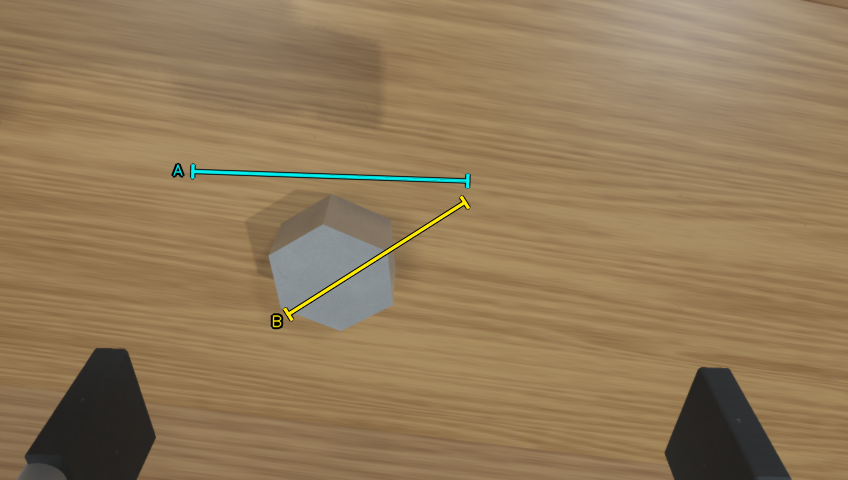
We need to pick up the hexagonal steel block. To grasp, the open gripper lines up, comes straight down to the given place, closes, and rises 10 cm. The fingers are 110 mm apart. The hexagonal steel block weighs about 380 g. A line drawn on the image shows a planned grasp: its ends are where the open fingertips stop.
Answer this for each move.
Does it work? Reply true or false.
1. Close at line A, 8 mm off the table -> false
